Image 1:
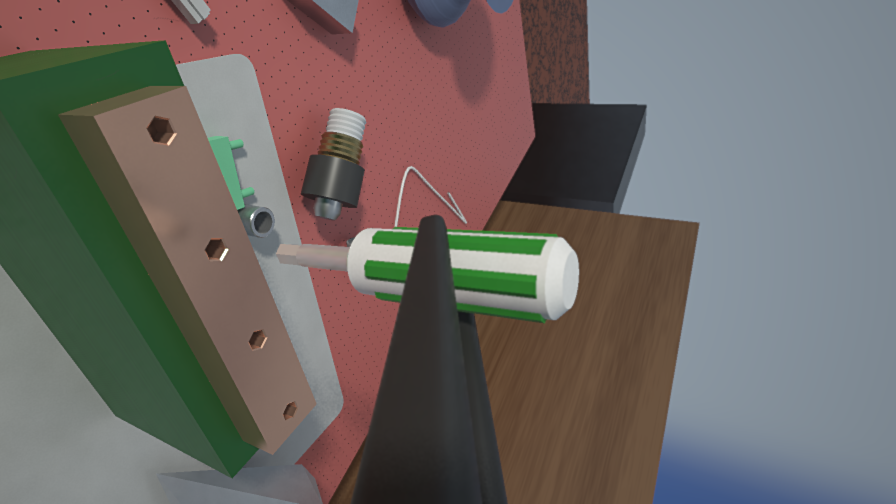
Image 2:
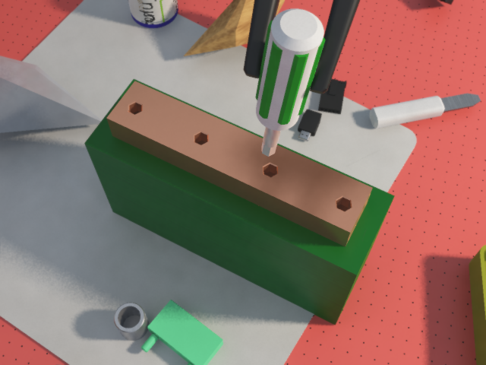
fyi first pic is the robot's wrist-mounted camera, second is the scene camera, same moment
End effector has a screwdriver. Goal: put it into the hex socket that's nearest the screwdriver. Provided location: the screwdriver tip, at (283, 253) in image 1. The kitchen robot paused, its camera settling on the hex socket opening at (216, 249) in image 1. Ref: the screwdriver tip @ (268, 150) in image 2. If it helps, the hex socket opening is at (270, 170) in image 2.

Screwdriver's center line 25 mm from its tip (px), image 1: (339, 258)
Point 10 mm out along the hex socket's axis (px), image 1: (235, 253)
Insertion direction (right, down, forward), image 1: [-0.88, -0.15, 0.45]
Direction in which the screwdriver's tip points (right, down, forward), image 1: [-0.87, -0.06, 0.50]
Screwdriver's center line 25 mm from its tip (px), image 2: (274, 125)
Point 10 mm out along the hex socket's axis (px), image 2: (270, 160)
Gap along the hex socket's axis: 28 mm
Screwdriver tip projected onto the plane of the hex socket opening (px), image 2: (266, 177)
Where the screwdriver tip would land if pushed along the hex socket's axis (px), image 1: (227, 241)
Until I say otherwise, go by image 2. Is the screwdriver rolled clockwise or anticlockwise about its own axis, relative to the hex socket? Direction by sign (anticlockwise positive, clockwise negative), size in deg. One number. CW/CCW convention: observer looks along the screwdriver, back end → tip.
0
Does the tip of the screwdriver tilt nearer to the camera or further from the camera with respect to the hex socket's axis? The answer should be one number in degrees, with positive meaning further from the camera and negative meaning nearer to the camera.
3
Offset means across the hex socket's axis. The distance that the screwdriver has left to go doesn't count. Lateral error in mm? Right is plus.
-2 mm
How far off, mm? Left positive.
2 mm
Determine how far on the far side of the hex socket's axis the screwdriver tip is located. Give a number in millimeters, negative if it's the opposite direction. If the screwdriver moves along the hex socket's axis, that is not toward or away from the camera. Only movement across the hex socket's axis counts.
-5
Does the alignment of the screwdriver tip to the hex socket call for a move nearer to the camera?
No
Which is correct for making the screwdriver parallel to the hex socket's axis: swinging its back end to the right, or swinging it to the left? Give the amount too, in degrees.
5° left
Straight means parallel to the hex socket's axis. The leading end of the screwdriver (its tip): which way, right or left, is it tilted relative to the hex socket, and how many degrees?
Left, 5°
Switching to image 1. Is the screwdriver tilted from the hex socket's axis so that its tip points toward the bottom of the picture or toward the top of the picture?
Down
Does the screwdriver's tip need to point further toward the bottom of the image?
No
